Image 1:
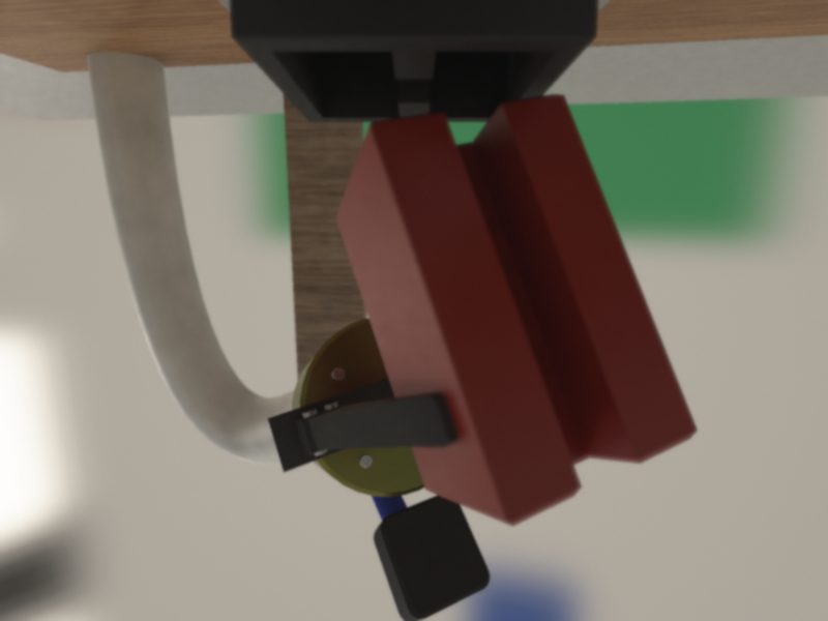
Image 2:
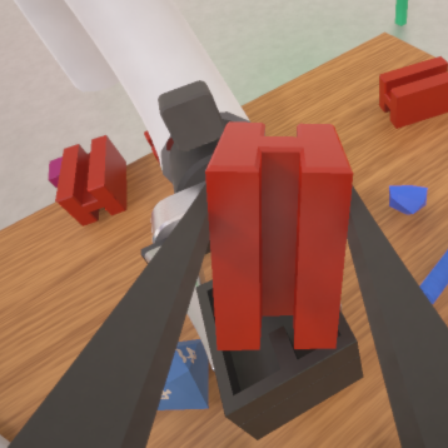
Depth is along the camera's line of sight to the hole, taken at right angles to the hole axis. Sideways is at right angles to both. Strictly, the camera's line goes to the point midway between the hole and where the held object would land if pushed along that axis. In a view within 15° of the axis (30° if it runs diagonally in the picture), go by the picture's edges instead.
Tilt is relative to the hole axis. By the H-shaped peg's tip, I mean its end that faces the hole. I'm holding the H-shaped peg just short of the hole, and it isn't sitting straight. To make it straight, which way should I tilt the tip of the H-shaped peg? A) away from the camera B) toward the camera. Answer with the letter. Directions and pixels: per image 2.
A
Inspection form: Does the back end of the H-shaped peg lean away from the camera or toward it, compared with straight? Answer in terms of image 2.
The back end leans 13° away from the camera.
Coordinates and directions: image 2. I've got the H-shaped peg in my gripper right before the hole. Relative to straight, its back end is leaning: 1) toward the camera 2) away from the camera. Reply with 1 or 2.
2
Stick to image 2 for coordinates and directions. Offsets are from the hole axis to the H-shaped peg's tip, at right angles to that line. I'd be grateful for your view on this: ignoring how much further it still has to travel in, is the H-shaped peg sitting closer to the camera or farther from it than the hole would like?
closer
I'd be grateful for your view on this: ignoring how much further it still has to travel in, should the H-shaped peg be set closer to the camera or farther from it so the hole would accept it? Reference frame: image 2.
farther
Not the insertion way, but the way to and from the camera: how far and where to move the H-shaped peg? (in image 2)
6.1 mm farther from the camera
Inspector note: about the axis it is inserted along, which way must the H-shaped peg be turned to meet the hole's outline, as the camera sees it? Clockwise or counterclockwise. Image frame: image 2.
counterclockwise
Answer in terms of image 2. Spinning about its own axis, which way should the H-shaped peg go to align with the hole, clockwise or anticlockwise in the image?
It should go anticlockwise.
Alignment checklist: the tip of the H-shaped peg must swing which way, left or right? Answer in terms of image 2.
right
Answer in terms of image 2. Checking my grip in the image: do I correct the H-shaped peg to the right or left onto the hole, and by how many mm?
Left, 4.0 mm
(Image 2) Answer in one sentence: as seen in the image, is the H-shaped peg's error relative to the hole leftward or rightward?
Its error is rightward.
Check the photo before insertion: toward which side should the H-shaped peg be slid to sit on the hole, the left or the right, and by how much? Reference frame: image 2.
The left, 4.0 mm
